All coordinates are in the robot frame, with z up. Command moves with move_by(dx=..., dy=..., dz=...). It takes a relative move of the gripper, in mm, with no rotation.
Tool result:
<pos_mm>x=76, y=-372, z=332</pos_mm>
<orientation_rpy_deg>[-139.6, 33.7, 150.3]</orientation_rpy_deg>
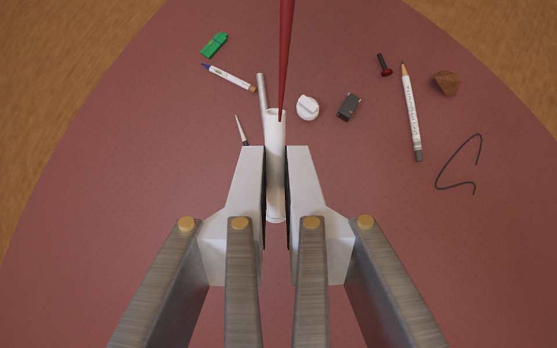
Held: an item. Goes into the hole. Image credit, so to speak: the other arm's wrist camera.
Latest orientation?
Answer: [-139.6, 33.7, 150.3]

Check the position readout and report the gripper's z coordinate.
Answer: 332 mm

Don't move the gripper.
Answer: move_by(dx=0, dy=0, dz=0)
